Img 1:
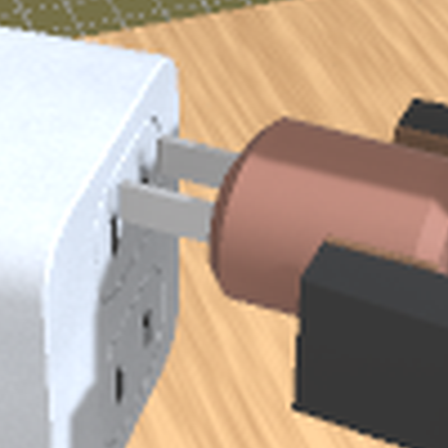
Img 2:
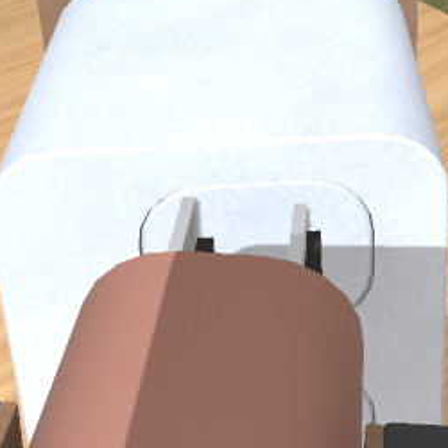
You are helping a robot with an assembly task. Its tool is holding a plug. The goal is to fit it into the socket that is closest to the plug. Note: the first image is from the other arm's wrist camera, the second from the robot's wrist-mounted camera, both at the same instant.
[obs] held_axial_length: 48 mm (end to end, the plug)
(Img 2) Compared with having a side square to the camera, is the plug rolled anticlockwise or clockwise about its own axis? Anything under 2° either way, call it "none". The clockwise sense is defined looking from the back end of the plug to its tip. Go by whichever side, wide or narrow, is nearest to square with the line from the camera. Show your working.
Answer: Across its tip, its midline runs from [183, 217] to [307, 223]
Square to the camera, that would run from [184, 209] to [306, 231]
So it's rolled about 9° anticlockwise
Answer: anticlockwise
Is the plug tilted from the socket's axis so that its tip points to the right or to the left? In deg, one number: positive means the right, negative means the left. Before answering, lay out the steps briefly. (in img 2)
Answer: Tip at [245, 220]
20 mm back along its center line: [219, 359]
If it were straight, that would be at [241, 359]
The difference has a component of 22.1 px to the left
At about 10.47 px/mm, that's 22.1 / 10.47 = 2.1 mm
Its back end leans asin(2.1 / 20) = 6° that way, so its tip points to the right
Answer: 6
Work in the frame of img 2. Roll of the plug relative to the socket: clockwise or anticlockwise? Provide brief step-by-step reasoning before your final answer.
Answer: Across its tip, its midline runs from [183, 217] to [307, 223]
Matched to the socket, that would run from [184, 219] to [307, 221]
So it's rolled about 3° clockwise
Answer: clockwise
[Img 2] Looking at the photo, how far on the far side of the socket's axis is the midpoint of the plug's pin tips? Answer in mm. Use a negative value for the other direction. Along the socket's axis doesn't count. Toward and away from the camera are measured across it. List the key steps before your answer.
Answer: Img 2: tip at [245, 220], socket at [258, 258]
Img 1: tip at [139, 175], socket at [129, 208]
Let g be the gap along the axis, d the offset away from img 2's camera, and s the offset to the right in img 2
s ≈ -1.6 mm
In img 2 it looks -4.1 mm out along the axis: 0.66 g + 0.75 d + 0.01 s = -4.1
In img 1 it looks 0.5 mm out along the axis: 0.96 g + 0.17 d + 0.22 s = 0.5
Solving: g = 2.2 mm, d = -7.4 mm
Answer: -7.4
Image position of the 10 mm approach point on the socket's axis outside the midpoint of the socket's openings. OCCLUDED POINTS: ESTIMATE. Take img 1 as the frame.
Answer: [193, 220]
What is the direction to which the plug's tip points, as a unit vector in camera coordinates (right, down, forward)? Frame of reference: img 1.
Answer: [-0.95, -0.22, 0.20]
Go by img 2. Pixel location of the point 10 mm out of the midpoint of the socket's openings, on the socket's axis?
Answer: [257, 322]
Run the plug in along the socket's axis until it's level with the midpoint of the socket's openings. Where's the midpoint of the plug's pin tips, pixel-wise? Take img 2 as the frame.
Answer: [245, 208]
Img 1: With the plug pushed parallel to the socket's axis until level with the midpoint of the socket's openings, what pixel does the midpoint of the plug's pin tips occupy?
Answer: [125, 173]
